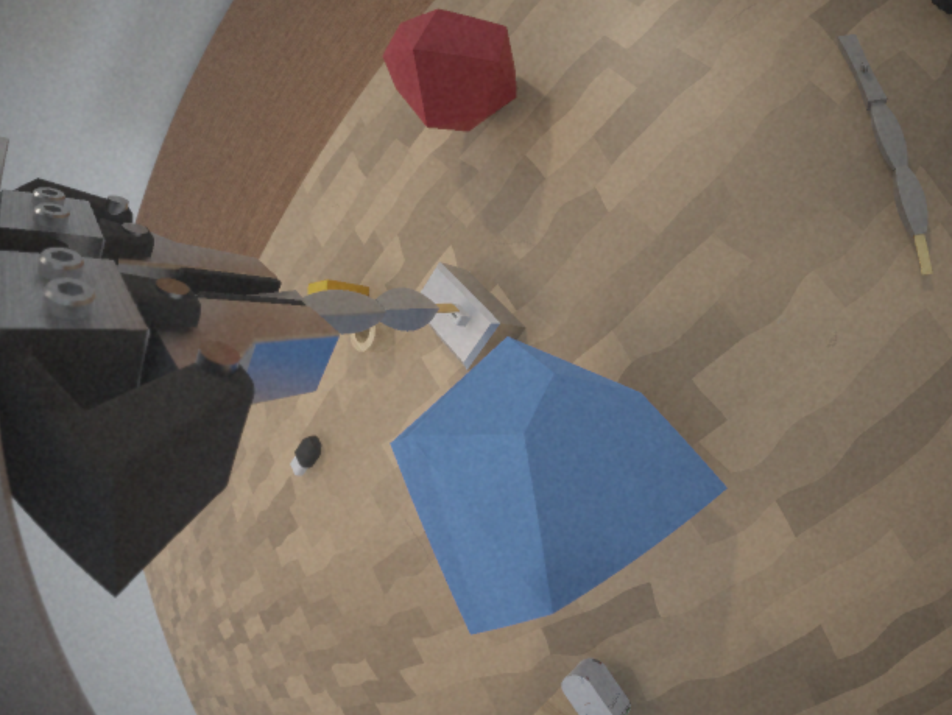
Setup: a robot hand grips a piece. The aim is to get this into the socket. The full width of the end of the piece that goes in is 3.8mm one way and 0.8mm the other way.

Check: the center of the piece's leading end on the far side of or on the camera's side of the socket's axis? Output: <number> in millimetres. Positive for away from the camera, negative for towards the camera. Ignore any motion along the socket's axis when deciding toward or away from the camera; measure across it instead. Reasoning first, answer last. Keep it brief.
Tip at (455, 307), socket at (453, 314)
Gap along the axis ≈ 21.4 mm
Pushed straight in, it lands at (499, 316)
Its miss has a component of 45.5 px towards the camera
Scale that way ≈ 2.4 px/mm
Offset = 45.5 / 2.4 = 19.0 mm
Final answer: -19.0

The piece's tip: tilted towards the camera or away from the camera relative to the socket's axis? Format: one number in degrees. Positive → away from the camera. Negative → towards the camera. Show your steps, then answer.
If it were straight, the piece would be seen about 41° from end-on
It's seen about 34° from end-on
Its rear end leans 41 - 34 = 7° towards the camera, so its tip points away from the camera
Final answer: 7

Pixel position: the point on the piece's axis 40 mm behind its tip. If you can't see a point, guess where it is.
(349, 311)

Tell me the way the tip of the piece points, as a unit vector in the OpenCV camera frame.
[0.52, -0.11, 0.85]

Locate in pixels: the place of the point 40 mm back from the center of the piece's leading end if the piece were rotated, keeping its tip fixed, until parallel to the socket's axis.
(336, 286)

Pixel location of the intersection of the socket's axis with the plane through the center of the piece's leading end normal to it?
(407, 306)
